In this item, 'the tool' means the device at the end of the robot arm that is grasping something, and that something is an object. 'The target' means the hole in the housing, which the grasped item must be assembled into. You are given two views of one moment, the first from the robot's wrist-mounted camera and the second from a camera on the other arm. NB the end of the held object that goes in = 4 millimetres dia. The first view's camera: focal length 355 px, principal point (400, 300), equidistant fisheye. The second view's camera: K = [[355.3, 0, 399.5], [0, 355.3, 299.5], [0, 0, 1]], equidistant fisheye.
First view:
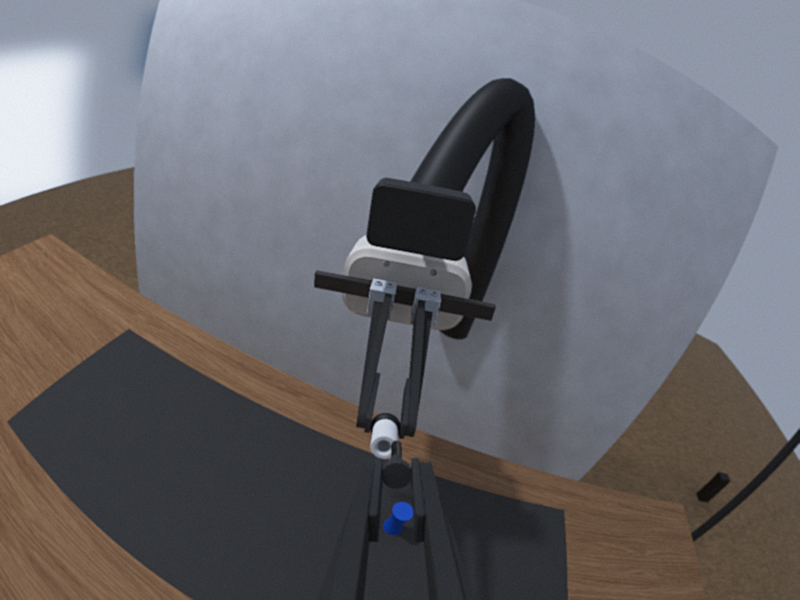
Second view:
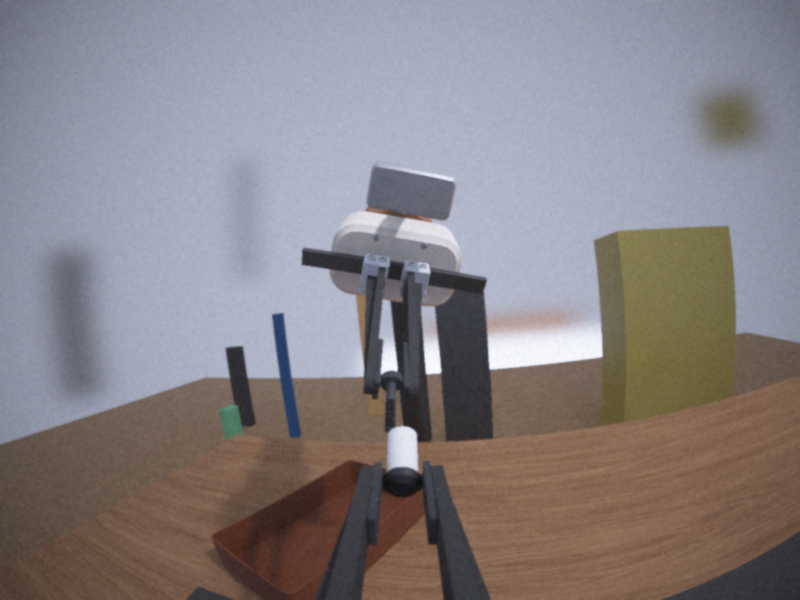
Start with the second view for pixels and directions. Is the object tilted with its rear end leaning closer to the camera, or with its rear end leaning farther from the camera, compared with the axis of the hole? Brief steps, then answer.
Tip at (389, 430)
20 mm back along its center line: (391, 391)
If it were straight, that would be at (390, 393)
The difference has a component of 2.1 px closer to the camera
At about 1.8 px/mm, that's 2.1 / 1.8 = 1.2 mm
Its rear end leans asin(1.2 / 20) = 3° that way, so its tip points farther from the camera
So: closer

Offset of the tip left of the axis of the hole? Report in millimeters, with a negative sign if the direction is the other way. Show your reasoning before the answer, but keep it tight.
Tip at (389, 430), hole at (402, 435)
Gap along the axis ≈ 0.3 mm
Pushed straight in, it lands at (389, 431)
Its miss has a component of 12.5 px left
Scale that way ≈ 2.77 px/mm
Offset = 12.5 / 2.77 = 4.5 mm
So: 4.5

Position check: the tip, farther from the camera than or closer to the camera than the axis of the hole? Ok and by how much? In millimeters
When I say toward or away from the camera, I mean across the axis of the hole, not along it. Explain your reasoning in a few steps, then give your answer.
The second view: tip at (389, 430), hole at (402, 435)
The first view: tip at (396, 444), hole at (383, 447)
Let g be the gap along the axis, d the offset away from the second view's camera, and s the offset to the right in the second view
s ≈ -4.5 mm
In the second view it looks 1.7 mm out along the axis: 0.77 g - 0.64 d - 0.01 s = 1.7
In the first view it looks -1.5 mm out along the axis: 0.43 g + 0.9 d - 0.07 s = -1.5
Solving: g = 0.3 mm, d = -2.2 mm
So: closer, 2.2 mm
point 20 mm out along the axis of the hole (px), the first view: (381, 472)
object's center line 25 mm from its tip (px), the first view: (396, 472)
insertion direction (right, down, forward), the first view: [-0.01, -0.02, 1.00]
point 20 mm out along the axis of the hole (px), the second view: (402, 397)
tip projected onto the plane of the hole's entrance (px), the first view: (396, 444)

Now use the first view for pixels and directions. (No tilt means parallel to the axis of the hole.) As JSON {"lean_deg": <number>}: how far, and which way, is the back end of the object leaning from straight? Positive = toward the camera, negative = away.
{"lean_deg": 3}

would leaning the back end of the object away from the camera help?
yes

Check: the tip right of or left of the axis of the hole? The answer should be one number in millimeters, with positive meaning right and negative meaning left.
4.8

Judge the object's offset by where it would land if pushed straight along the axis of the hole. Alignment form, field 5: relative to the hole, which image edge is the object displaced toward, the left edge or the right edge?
Right edge
